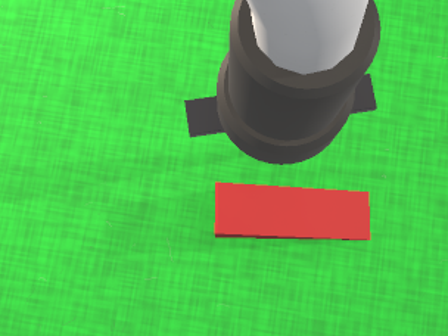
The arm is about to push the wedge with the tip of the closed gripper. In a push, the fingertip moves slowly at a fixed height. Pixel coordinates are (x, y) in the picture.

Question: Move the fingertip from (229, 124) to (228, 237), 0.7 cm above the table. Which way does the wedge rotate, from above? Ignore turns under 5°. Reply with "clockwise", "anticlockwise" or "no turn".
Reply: anticlockwise
